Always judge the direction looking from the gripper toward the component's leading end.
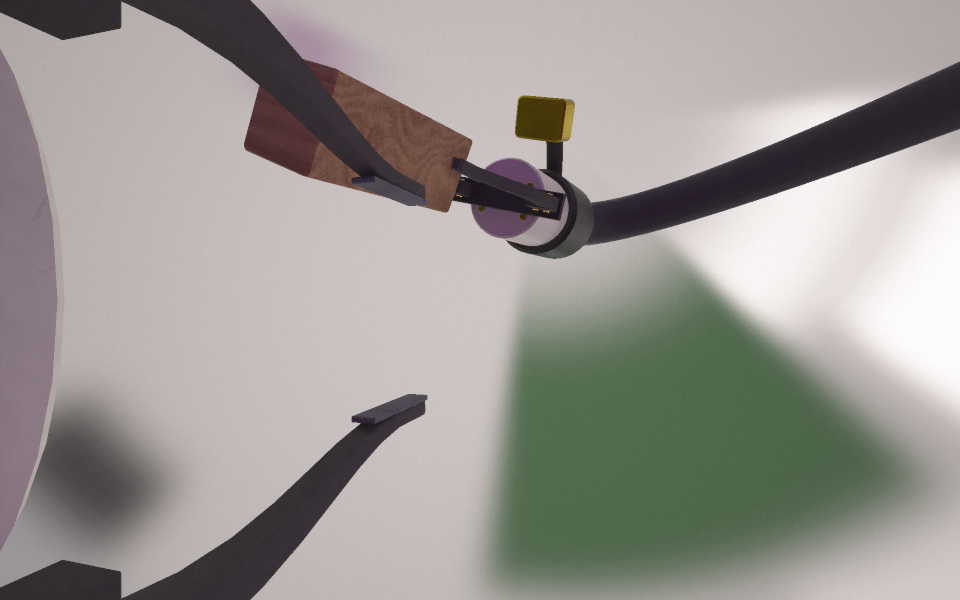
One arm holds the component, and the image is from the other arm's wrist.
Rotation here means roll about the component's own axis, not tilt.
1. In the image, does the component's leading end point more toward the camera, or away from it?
Toward

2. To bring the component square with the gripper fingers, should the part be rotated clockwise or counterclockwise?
Clockwise
